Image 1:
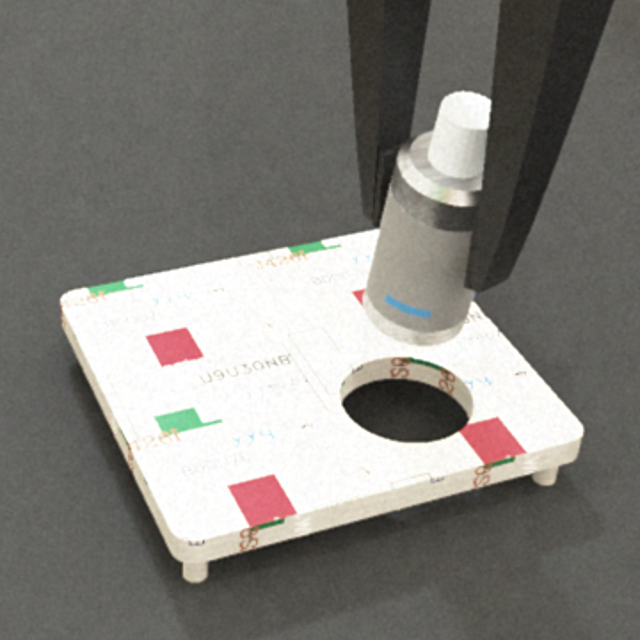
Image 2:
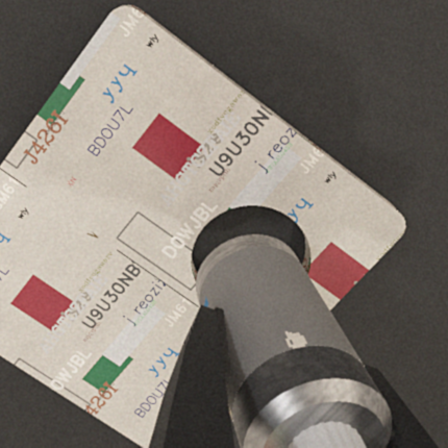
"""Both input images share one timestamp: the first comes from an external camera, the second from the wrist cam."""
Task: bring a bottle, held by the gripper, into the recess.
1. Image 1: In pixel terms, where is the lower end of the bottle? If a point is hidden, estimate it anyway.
[412, 314]
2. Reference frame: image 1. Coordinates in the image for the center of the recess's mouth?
[406, 398]
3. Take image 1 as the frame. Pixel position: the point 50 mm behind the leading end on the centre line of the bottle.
[464, 131]
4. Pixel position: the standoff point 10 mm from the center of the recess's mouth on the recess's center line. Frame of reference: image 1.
[411, 362]
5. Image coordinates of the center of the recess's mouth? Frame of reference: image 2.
[250, 261]
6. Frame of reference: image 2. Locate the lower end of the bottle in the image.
[246, 276]
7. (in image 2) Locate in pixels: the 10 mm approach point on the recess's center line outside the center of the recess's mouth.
[255, 281]
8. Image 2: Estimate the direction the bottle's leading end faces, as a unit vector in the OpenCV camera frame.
[-0.13, -0.35, 0.93]
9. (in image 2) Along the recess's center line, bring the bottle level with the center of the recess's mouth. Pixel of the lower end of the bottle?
[238, 239]
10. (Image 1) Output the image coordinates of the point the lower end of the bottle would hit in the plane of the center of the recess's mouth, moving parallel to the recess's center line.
[404, 379]
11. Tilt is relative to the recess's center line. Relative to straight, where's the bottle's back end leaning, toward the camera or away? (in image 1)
It's leaning toward the camera.
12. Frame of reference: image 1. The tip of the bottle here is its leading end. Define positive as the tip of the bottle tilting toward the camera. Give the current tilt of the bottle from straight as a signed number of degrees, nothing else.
-8
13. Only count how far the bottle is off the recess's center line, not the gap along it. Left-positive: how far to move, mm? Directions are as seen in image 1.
-0.9 mm
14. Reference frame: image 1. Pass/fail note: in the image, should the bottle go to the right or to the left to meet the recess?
To the right
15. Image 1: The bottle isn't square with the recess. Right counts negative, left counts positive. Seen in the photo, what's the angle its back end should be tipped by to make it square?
6°
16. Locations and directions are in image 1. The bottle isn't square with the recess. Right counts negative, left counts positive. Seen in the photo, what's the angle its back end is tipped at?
-6°
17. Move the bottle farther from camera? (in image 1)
No
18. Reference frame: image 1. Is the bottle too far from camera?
Yes
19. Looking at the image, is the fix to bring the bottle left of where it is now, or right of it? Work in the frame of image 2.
The fix is to bring it right.
